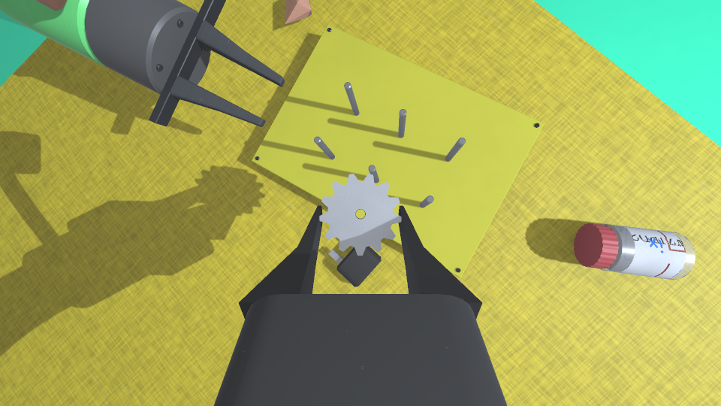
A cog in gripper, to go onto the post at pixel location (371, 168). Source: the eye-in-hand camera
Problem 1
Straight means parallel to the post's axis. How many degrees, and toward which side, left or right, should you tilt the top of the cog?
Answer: 6.6 degrees, left

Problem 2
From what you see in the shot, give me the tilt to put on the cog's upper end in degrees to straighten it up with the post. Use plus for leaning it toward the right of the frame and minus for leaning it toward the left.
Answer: -6.6°

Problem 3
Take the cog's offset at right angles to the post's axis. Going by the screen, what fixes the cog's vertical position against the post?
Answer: Bring it higher

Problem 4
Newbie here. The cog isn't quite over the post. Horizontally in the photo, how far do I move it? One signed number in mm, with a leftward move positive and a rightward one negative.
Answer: -4.9 mm

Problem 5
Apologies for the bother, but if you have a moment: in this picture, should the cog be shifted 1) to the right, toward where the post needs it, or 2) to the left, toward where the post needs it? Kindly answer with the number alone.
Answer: 1

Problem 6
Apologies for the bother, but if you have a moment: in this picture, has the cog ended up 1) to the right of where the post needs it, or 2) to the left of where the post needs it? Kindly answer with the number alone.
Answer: 2
